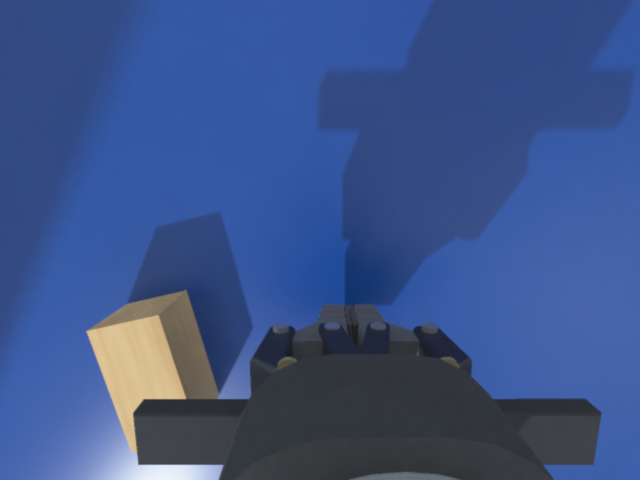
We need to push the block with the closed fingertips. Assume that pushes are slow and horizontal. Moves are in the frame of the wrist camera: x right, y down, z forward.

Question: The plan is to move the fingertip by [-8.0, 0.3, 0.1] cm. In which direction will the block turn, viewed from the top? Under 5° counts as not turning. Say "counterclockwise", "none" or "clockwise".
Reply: counterclockwise

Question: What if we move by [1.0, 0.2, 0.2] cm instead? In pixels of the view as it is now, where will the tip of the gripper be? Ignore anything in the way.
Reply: [374, 338]

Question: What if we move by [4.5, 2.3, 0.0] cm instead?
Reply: [469, 393]

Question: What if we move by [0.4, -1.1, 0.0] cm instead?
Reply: [358, 303]

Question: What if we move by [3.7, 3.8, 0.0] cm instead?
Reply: [447, 437]

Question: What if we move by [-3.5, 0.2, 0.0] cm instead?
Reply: [253, 339]
